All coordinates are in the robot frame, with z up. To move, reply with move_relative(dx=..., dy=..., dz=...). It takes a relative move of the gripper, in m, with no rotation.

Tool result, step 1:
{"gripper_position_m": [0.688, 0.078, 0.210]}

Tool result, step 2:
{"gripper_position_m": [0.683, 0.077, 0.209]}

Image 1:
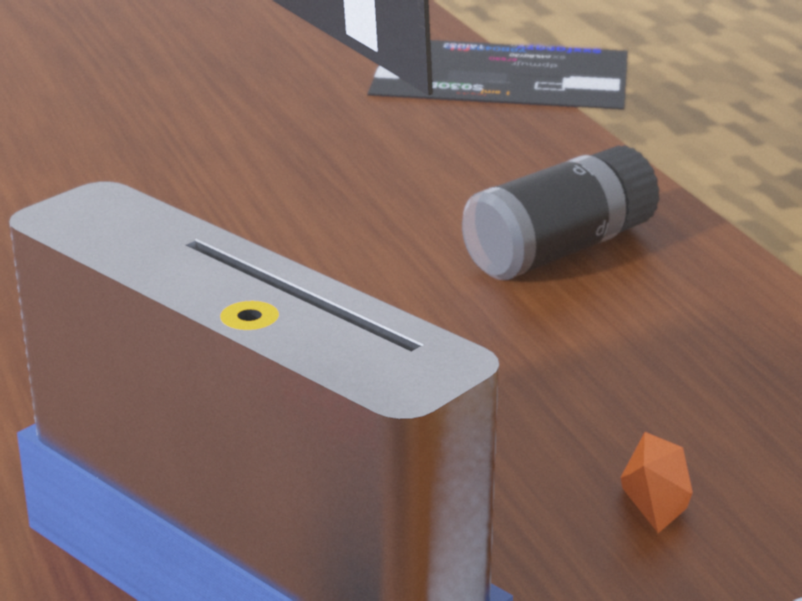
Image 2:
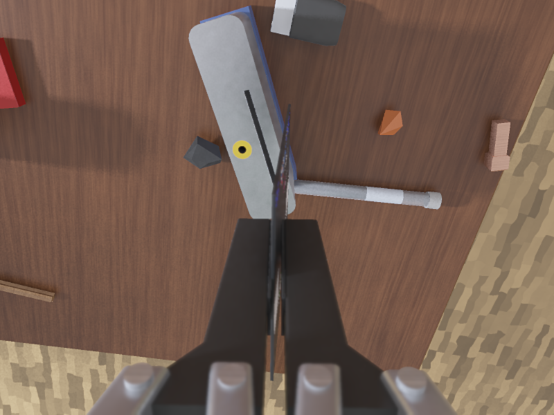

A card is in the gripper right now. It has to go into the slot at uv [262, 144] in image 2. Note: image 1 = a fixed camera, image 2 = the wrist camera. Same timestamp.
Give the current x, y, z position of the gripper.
[0.683, 0.077, 0.209]
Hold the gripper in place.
move_relative(dx=0.000, dy=0.000, dz=0.000)
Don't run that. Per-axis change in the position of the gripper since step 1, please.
[-0.005, -0.001, -0.001]
